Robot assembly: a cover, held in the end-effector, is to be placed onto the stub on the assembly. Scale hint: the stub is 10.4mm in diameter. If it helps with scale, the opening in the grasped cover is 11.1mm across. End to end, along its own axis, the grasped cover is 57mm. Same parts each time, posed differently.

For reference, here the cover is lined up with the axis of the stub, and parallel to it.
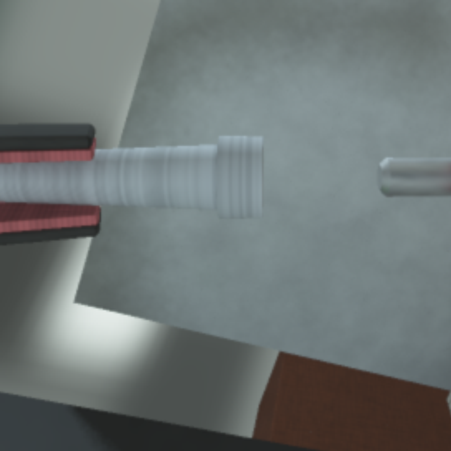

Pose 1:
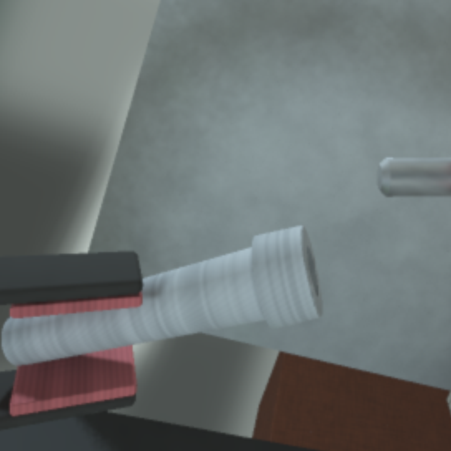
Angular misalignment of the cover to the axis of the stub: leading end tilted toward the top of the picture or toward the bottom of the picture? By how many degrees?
11° up
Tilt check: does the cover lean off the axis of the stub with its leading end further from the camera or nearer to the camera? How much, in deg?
10° nearer
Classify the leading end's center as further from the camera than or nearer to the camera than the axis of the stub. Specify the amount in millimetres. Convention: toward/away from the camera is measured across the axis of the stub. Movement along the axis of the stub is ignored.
19.4 mm nearer
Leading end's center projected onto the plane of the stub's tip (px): (398, 265)

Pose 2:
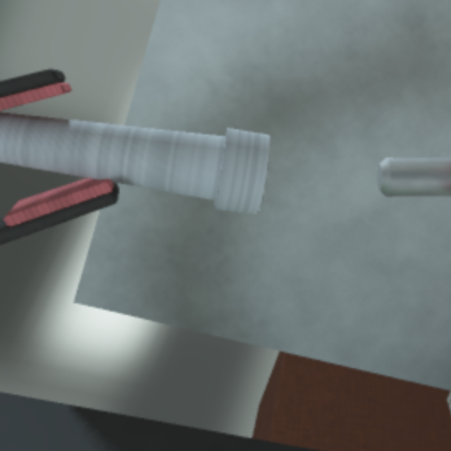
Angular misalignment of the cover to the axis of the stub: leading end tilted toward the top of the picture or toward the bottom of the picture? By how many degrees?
8° down
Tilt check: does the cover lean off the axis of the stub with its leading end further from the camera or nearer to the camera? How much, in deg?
6° further
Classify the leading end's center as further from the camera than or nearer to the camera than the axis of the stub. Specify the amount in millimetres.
2.7 mm further
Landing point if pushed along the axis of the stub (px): (377, 174)

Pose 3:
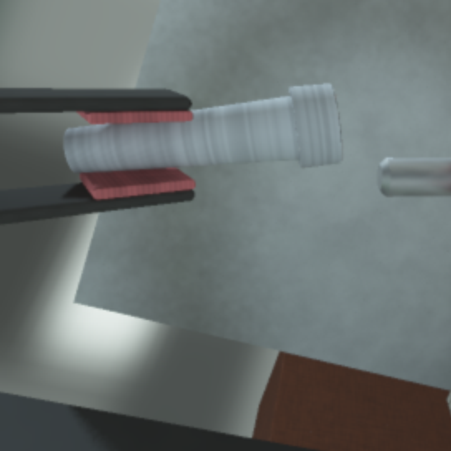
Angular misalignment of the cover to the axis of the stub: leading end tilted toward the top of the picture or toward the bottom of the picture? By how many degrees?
8° up
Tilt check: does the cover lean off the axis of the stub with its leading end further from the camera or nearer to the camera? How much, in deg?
1° nearer
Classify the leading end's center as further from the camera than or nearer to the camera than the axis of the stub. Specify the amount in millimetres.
2.3 mm nearer
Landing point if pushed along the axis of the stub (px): (381, 125)

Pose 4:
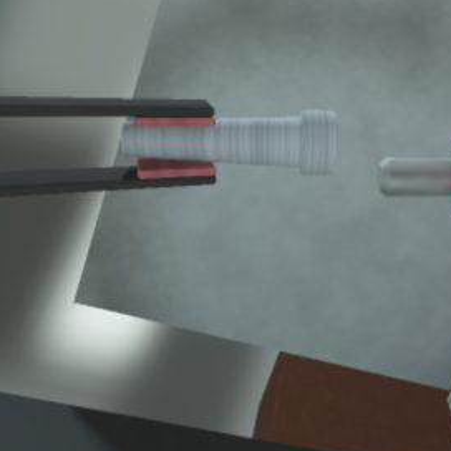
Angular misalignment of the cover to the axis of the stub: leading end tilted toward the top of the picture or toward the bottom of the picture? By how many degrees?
0°
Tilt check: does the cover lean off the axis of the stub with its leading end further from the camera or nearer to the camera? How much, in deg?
0°
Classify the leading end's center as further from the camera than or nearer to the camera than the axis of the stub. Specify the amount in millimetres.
31.9 mm further
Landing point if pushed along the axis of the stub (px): (359, 143)
